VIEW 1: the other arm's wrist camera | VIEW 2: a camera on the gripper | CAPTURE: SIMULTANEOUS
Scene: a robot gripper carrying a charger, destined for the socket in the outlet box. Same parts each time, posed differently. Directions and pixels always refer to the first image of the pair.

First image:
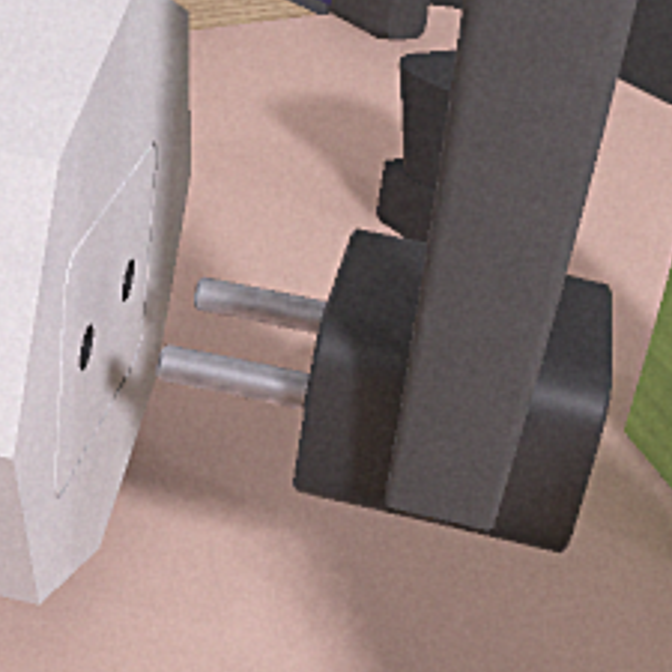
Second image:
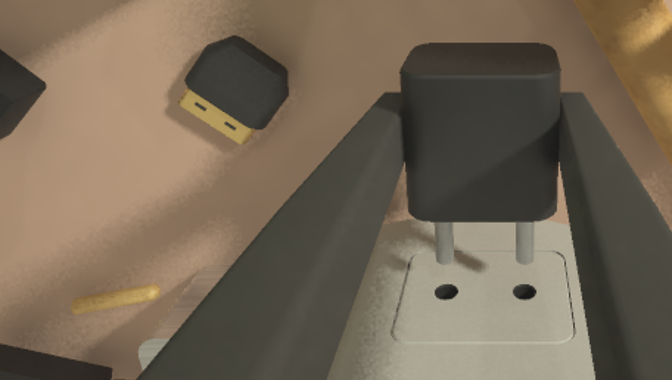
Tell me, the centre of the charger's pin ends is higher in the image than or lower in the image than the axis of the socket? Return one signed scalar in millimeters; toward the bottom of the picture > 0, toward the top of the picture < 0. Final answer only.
0.0
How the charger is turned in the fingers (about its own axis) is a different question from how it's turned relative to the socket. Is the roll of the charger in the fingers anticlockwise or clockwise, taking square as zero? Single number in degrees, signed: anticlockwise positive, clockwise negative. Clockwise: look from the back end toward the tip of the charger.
0.0
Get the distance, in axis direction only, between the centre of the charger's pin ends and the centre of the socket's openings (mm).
9.0 mm

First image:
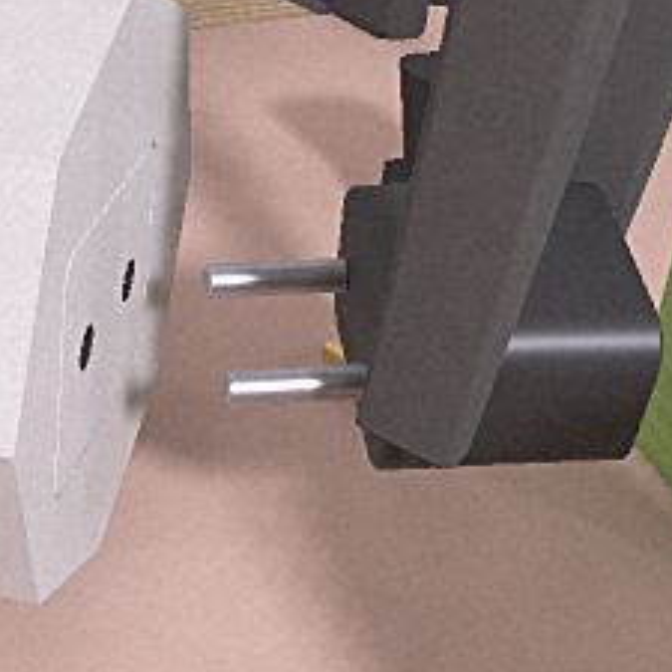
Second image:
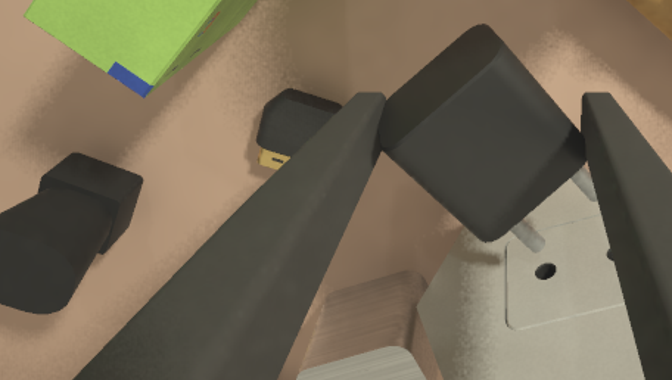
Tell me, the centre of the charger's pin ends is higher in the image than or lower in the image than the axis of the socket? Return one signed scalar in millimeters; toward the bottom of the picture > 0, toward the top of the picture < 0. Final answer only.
0.0
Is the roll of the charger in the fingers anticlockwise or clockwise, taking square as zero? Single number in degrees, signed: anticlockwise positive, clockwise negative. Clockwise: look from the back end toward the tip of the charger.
19.9
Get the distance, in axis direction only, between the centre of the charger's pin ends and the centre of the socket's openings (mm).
13.6 mm
